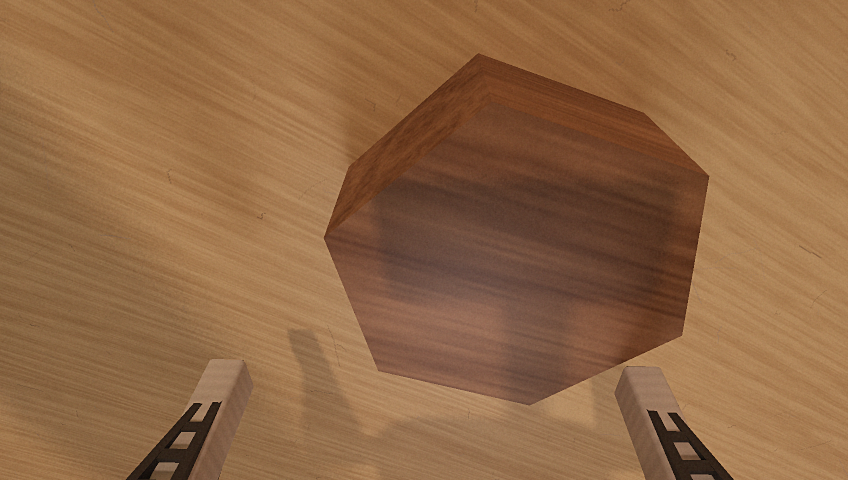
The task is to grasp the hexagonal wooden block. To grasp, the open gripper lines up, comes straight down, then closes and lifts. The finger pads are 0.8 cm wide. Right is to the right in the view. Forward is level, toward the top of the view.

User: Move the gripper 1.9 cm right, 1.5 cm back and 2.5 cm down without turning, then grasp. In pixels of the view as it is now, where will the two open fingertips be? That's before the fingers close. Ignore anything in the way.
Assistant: [348, 340] and [642, 344]

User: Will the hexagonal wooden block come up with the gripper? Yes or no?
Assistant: No
